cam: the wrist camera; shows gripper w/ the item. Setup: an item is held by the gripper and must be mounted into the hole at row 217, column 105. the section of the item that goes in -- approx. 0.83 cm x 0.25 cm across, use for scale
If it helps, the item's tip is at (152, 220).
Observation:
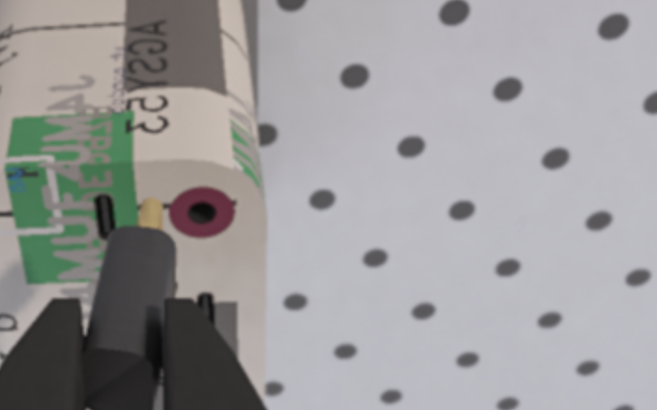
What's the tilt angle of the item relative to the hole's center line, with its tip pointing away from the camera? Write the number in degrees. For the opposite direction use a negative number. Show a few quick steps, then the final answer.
If it were straight, the item would be seen about 40° from end-on
It's seen about 48° from end-on
Its back end leans 48 - 40 = 8° away from the camera, so its tip points towards the camera
Answer: -8

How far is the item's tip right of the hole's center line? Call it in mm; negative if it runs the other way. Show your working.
Tip at (152, 220), hole at (105, 217)
Gap along the axis ≈ 15.7 mm
Pushed straight in, it lands at (152, 144)
Its miss has a component of 45.1 px right
Scale that way ≈ 7.36 px/mm
Offset = 45.1 / 7.36 = 6.1 mm
Answer: +6.1

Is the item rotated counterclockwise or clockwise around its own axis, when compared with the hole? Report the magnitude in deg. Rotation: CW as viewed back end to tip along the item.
4° clockwise

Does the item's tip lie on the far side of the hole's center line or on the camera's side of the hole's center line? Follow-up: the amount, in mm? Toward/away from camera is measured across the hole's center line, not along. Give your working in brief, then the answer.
Tip at (152, 220), hole at (105, 217)
Gap along the axis ≈ 15.7 mm
Pushed straight in, it lands at (152, 144)
Its miss has a component of 74.9 px towards the camera
Scale that way ≈ 5.87 px/mm
Offset = 74.9 / 5.87 = 12.8 mm
Answer: 12.8 mm to the camera's side

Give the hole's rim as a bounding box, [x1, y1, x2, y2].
[93, 193, 117, 240]

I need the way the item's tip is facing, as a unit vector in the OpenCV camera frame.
[0.15, -0.77, 0.62]

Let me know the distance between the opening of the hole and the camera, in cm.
15.1 cm

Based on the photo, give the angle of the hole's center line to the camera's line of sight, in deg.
39

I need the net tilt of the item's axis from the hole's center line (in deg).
12
